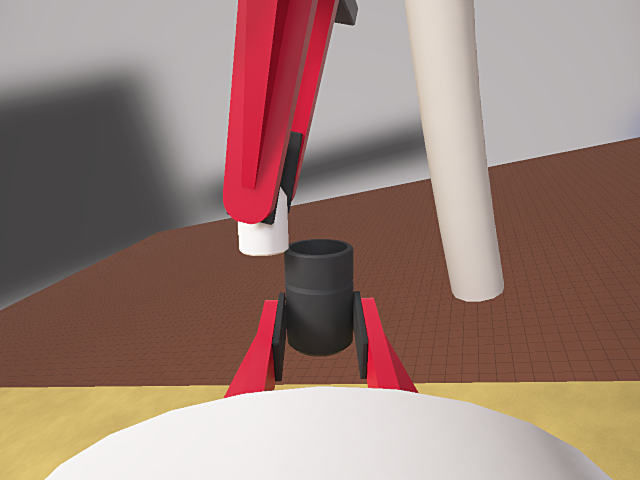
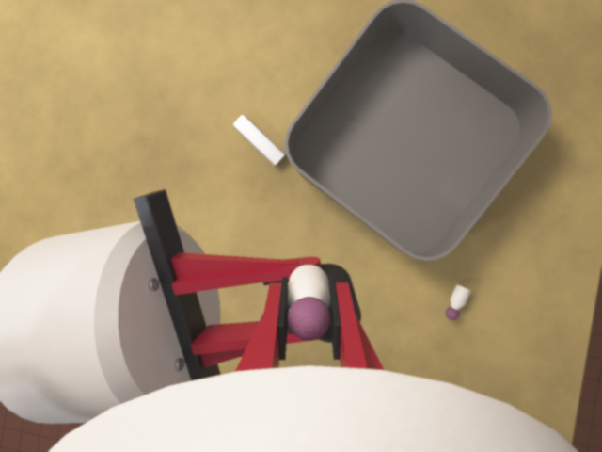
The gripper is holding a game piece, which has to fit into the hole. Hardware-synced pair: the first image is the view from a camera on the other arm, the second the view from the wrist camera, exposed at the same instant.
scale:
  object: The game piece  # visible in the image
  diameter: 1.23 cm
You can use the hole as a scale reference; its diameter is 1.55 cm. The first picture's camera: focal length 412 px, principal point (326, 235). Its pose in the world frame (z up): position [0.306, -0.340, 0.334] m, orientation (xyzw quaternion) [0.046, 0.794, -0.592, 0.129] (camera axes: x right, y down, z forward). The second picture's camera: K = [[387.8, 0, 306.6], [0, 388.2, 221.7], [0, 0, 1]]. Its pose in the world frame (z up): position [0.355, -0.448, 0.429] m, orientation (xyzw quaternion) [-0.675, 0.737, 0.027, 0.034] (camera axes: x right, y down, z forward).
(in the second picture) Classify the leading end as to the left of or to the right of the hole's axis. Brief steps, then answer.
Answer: Leading end at (308, 282), hole at (332, 317)
Gap along the axis ≈ 0.9 mm
Pushed straight in, it lands at (308, 281)
Its miss has a component of 21.1 px to the left
Scale that way ≈ 3.12 px/mm
Offset = 21.1 / 3.12 = 6.8 mm
=> Left

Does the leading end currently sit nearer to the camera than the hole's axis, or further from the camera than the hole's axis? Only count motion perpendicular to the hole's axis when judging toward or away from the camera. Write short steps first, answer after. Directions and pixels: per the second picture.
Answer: The second picture: leading end at (308, 282), hole at (332, 317)
The first picture: leading end at (264, 249), hole at (318, 246)
Let g be the gap along the axis, d the offset away from the second picture's camera, and s the offset to the right in the second picture
s ≈ -6.8 mm
In the second picture it looks -11.5 mm out along the axis: 0.46 g + 0.89 d + 0.05 s = -11.5
In the first picture it looks -0.5 mm out along the axis: 0.97 g - 0.03 d + 0.26 s = -0.5
Solving: g = 0.9 mm, d = -13.0 mm
=> Nearer

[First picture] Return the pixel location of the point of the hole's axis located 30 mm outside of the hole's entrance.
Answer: (316, 130)

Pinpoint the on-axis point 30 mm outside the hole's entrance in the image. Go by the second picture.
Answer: (340, 374)

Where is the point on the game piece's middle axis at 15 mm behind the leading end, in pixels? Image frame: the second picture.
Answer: (308, 303)

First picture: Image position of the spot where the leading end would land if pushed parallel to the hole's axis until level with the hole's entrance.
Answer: (264, 253)
